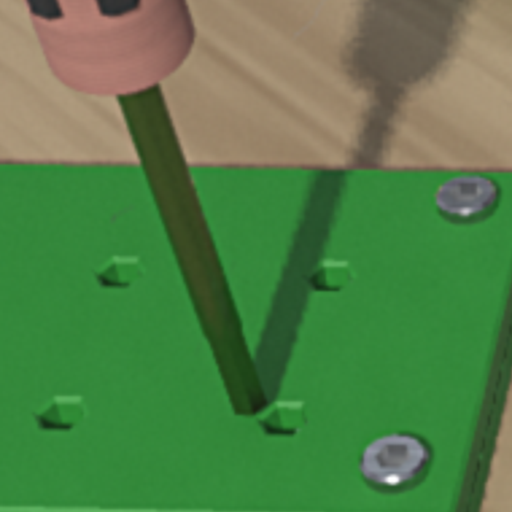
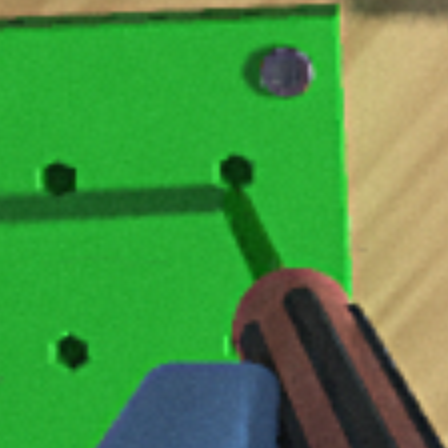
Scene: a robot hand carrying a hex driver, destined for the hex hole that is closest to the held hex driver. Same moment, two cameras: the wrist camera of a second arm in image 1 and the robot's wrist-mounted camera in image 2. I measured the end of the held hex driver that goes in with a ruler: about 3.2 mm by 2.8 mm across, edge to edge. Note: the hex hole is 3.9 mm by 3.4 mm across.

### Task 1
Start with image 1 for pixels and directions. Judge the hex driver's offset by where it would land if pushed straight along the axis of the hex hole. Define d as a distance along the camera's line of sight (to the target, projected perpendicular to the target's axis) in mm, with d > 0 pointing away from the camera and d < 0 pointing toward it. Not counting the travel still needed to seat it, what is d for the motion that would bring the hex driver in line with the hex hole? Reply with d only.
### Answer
-1.0

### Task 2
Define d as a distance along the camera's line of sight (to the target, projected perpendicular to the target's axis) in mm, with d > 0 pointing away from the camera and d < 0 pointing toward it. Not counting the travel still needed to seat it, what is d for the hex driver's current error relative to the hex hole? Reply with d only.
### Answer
1.0

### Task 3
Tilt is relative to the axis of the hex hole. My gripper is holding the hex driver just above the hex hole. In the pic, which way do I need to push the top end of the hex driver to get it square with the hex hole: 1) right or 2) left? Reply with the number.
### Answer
1

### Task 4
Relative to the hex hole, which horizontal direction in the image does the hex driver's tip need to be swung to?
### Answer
Left

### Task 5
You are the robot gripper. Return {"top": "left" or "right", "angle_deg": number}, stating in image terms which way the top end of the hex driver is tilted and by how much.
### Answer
{"top": "left", "angle_deg": 4}

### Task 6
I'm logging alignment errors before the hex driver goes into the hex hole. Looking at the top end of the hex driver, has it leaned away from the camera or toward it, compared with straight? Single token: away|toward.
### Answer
toward

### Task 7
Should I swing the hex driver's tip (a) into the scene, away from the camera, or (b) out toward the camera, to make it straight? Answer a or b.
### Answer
b

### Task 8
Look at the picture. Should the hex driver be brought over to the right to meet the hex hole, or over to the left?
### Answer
right

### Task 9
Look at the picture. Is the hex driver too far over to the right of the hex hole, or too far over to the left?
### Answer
left

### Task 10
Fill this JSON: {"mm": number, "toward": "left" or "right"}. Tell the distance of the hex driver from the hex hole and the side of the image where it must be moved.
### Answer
{"mm": 2.5, "toward": "right"}
